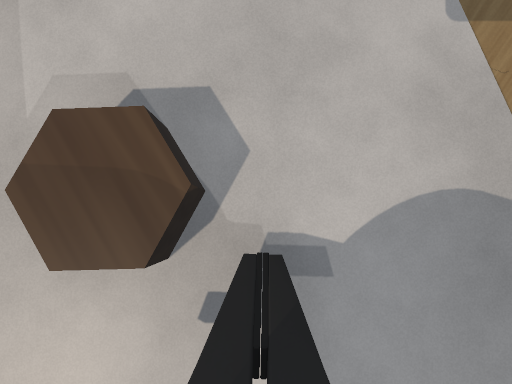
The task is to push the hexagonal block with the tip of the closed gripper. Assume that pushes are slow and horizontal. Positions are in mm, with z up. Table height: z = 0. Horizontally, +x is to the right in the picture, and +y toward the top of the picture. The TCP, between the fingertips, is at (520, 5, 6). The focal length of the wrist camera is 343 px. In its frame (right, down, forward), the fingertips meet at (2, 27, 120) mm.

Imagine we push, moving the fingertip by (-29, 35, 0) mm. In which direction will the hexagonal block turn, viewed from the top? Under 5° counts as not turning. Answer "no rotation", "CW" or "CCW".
CCW

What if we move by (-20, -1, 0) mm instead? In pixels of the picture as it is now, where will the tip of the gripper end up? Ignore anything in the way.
(206, 270)

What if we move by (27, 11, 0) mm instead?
(338, 237)
